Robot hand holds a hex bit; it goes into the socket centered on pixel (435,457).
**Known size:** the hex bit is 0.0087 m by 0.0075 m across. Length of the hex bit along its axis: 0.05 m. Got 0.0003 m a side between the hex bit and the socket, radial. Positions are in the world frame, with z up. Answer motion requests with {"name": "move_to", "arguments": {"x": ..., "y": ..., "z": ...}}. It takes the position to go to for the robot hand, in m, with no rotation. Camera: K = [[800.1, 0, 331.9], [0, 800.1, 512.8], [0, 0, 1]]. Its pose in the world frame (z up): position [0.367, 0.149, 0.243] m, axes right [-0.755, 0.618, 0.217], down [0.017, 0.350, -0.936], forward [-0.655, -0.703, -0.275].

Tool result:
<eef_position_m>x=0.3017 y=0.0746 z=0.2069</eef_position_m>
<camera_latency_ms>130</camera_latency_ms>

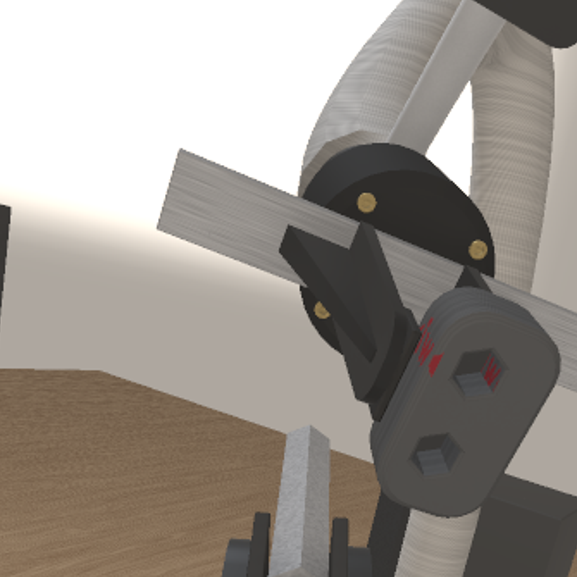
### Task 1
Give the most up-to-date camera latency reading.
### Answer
130 ms

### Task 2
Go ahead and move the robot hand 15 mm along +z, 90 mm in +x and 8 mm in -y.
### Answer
{"name": "move_to", "arguments": {"x": 0.3917, "y": 0.0666, "z": 0.2219}}
